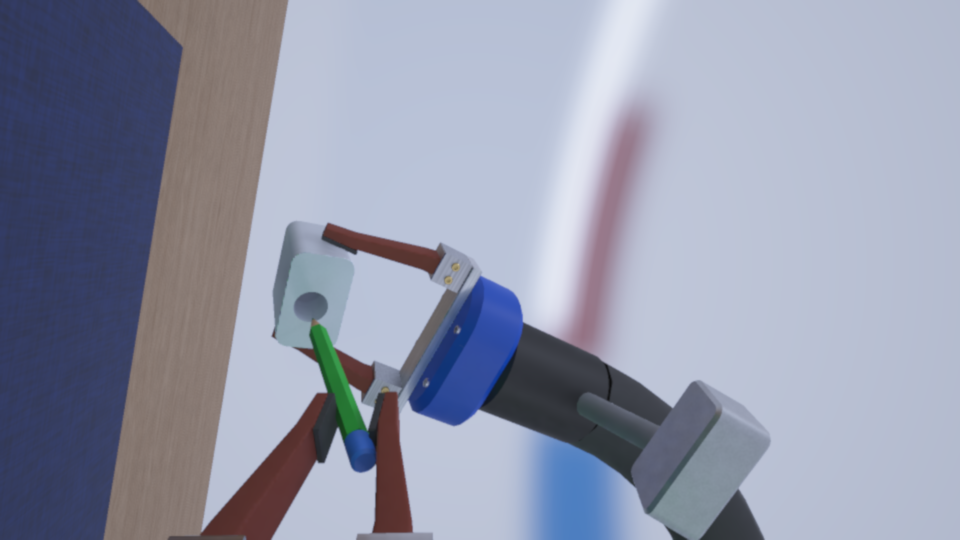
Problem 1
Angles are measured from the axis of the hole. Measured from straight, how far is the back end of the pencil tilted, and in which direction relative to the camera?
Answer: 5.2°, toward the camera
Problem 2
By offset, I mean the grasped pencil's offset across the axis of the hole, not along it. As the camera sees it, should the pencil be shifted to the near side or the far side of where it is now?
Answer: the near side
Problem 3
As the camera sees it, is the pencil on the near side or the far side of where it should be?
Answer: the far side
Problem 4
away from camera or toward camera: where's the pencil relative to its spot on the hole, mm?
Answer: away from camera, 6 mm
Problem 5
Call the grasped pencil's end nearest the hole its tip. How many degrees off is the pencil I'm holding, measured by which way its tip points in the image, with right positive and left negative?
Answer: -2.8°
